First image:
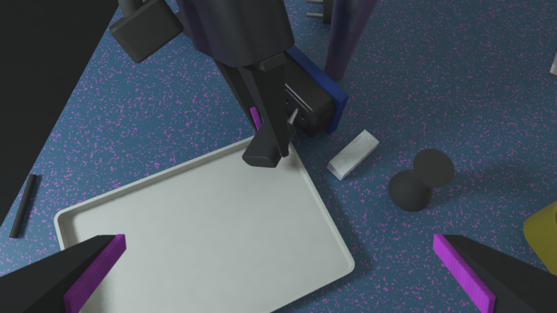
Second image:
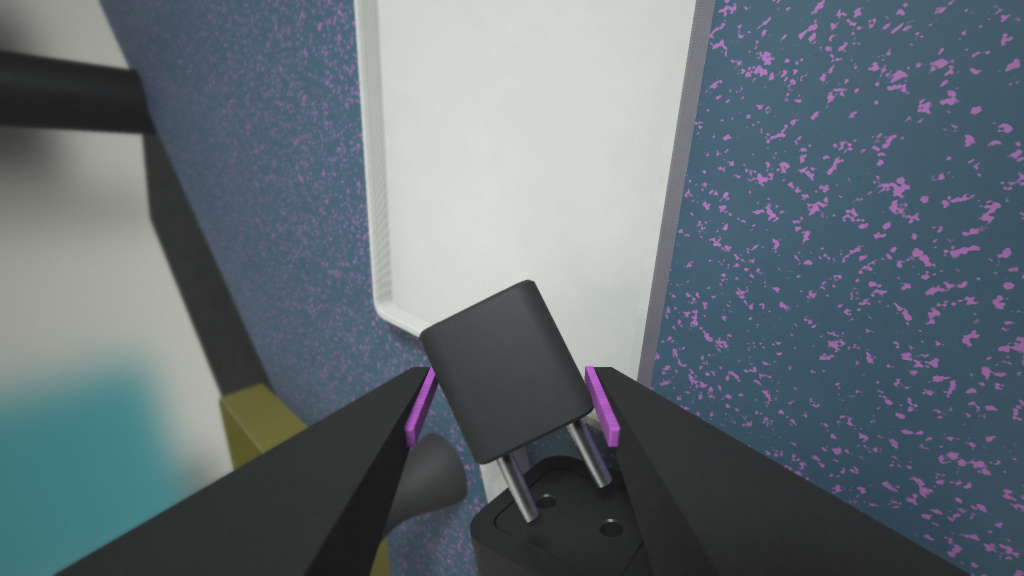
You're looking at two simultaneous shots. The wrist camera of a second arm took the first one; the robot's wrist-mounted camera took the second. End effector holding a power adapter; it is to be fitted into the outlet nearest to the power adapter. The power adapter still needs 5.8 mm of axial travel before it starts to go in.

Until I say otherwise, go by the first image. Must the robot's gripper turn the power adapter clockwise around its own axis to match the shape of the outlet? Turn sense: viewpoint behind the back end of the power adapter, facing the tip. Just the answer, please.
yes

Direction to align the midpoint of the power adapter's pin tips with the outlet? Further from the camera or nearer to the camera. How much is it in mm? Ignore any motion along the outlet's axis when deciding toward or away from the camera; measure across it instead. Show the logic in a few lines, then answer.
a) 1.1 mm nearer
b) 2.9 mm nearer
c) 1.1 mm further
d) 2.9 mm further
The first image: tip at (289, 110), outlet at (294, 109)
The second image: tip at (568, 501), outlet at (576, 513)
Let g be the gap along the axis, d the offset away from the first image's camera, and s the offset downward in the first image
s ≈ -2.2 mm
In the first image it looks 4.2 mm out along the axis: 0.92 g + 0.4 d = 4.2
In the second image it looks -1.5 mm across the axis (right is positive): 0.88 d - 0.48 s = -1.5
Solving: g = 5.8 mm, d = -2.9 mm
Final answer: d

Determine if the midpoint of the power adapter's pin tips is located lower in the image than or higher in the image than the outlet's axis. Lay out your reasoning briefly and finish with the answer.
Tip at (289, 110), outlet at (294, 109)
Gap along the axis ≈ 5.8 mm
Pushed straight in, it lands at (294, 106)
Its miss has a component of 2.8 px toward the top of the picture
Scale that way ≈ 1.26 px/mm
Offset = 2.8 / 1.26 = 2.2 mm
Final answer: higher

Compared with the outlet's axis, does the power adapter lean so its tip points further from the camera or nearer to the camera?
further

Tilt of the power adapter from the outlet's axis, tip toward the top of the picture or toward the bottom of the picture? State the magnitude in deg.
up, 20 degrees

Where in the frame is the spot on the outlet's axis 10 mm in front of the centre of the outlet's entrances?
(285, 116)

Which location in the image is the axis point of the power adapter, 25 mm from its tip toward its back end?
(274, 134)

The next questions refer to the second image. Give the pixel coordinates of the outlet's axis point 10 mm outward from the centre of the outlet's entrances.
(570, 476)

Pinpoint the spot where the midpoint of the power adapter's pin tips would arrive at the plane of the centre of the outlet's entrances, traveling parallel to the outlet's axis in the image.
(572, 523)

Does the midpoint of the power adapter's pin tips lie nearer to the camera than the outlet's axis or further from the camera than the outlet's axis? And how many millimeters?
nearer, 3.3 mm

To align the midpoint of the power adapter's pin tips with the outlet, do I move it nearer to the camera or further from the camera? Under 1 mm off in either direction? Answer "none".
further
